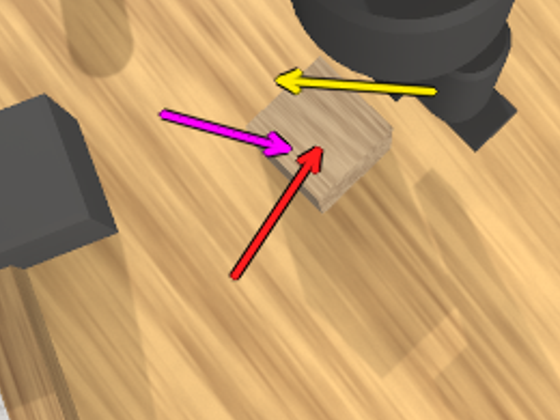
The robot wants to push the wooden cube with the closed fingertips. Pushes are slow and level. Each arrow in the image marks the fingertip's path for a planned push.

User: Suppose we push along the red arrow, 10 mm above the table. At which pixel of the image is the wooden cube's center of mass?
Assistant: (321, 137)

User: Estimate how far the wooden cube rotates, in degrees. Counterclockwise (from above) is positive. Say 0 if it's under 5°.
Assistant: 0
